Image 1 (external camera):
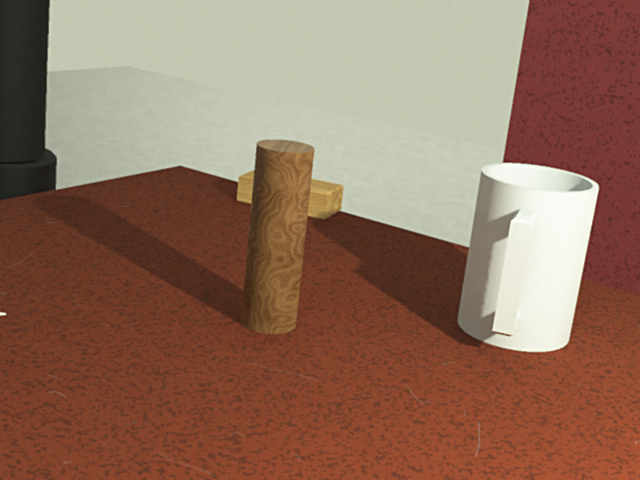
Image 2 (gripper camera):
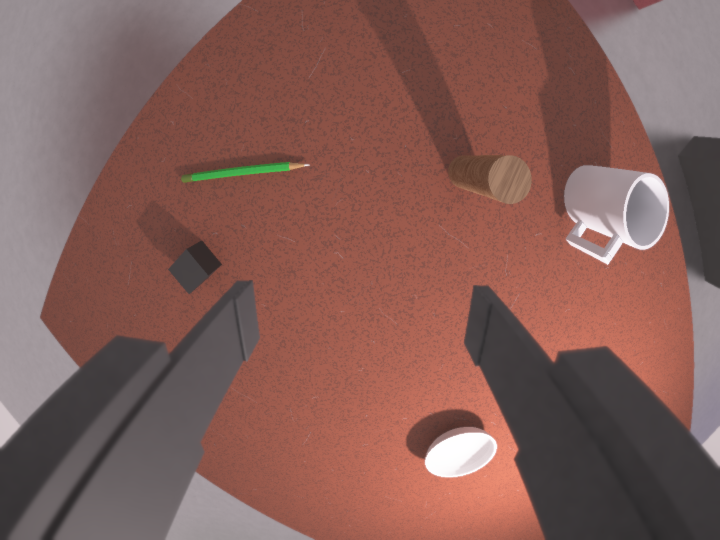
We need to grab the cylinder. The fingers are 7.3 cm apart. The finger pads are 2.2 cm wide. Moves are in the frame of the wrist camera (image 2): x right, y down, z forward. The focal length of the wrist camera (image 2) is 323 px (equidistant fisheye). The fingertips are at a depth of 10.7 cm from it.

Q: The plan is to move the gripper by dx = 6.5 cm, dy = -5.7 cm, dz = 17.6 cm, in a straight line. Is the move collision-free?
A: Yes

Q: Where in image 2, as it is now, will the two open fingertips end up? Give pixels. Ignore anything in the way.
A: (392, 221) and (471, 224)

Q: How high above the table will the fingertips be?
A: 3.8 cm

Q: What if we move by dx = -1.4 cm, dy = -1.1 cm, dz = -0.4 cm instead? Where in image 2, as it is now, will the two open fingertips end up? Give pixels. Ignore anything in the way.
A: (215, 278) and (432, 283)

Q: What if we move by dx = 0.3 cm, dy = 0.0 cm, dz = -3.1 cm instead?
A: (231, 325) and (517, 329)

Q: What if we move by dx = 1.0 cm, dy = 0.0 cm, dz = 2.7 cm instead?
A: (299, 302) and (469, 305)

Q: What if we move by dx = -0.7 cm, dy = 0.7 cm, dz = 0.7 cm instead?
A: (245, 324) and (443, 330)
